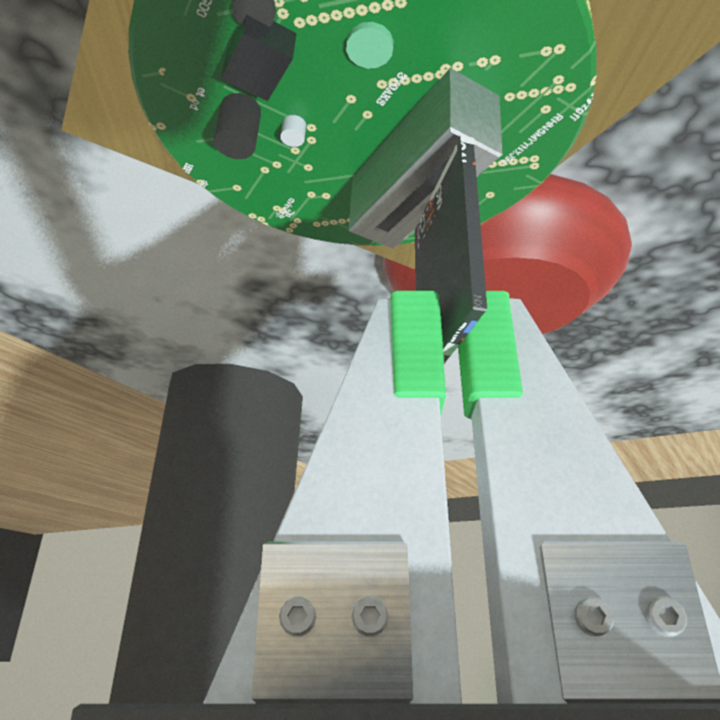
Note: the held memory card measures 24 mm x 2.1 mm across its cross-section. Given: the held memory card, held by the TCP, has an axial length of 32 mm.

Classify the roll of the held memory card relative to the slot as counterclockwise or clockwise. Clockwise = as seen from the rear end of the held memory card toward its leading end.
counterclockwise

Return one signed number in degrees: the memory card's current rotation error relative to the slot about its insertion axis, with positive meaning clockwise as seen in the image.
-17

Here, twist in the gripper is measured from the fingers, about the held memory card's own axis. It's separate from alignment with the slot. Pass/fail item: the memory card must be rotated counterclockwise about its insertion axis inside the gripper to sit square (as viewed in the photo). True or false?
True

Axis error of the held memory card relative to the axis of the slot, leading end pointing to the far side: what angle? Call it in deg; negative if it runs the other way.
2

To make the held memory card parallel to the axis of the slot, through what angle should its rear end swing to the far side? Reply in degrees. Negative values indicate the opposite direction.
2

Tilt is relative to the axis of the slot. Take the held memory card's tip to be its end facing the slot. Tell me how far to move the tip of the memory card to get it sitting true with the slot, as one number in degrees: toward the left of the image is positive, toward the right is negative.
-2°

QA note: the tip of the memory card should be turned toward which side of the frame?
Right

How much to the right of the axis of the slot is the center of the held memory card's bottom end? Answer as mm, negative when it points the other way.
4

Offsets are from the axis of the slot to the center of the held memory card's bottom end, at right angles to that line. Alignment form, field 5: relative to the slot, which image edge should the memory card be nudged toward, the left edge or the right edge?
Left edge

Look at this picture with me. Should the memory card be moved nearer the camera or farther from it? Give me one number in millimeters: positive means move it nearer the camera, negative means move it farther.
-5 mm

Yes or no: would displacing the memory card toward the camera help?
No

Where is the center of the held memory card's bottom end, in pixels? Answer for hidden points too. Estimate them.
(441, 187)

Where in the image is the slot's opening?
(418, 197)

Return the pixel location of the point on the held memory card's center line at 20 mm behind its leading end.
(445, 283)

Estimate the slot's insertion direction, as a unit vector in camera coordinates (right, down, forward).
[0.05, -0.90, 0.42]

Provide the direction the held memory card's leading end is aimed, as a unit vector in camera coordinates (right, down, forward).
[0.02, -0.89, 0.46]

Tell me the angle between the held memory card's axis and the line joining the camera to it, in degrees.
48

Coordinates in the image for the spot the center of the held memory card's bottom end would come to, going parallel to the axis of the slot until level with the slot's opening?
(441, 178)

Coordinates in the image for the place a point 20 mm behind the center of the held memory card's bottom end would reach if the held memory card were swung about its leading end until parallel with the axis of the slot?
(441, 286)
